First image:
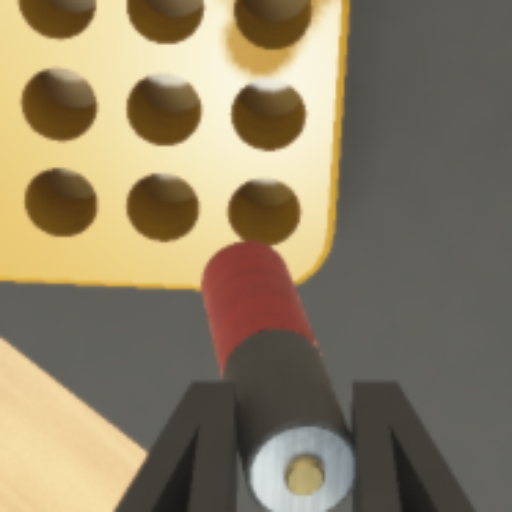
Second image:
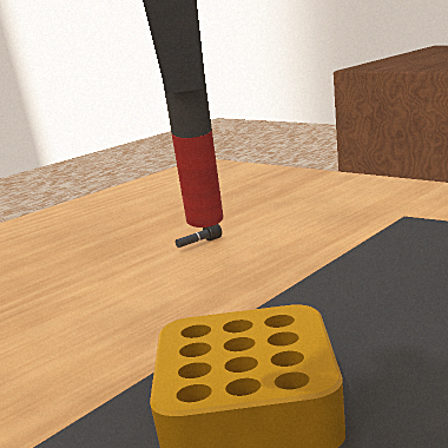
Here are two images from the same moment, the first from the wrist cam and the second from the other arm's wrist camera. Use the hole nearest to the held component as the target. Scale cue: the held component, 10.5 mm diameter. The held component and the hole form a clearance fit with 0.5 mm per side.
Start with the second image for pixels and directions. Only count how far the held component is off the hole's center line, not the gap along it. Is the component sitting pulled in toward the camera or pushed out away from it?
Pushed out away from the camera, 1.8 mm.
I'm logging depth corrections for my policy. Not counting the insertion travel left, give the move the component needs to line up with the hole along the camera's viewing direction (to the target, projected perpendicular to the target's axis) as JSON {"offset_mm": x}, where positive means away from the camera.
{"offset_mm": -1.8}
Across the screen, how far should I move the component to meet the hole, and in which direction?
3.7 mm to the right
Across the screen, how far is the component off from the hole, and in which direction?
3.7 mm to the left
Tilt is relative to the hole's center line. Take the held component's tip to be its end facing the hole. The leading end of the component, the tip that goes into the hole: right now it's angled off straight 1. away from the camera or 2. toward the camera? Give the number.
1
